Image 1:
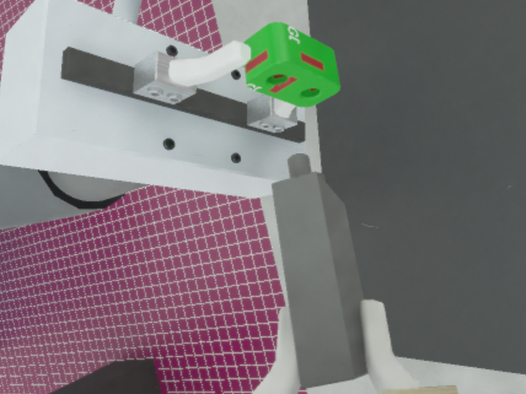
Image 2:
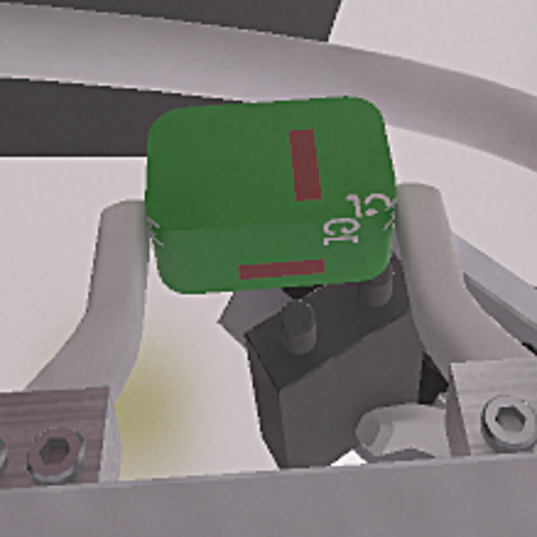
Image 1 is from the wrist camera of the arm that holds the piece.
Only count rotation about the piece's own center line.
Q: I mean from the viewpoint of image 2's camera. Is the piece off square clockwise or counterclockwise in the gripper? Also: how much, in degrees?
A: 14° clockwise
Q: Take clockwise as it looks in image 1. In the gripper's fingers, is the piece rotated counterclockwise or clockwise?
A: Counterclockwise
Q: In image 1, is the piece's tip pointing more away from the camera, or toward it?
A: Away
